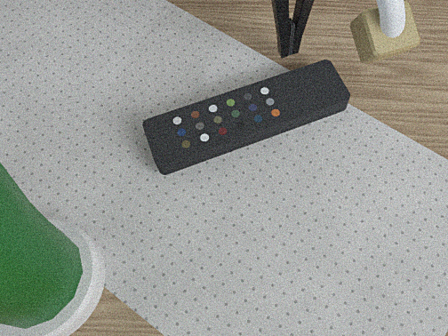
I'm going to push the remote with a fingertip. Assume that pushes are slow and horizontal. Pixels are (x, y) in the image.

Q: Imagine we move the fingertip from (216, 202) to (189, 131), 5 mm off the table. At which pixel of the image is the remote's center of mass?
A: (248, 114)

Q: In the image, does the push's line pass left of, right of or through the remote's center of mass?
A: Left of it

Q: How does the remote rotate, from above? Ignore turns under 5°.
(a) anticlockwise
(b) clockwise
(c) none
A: b
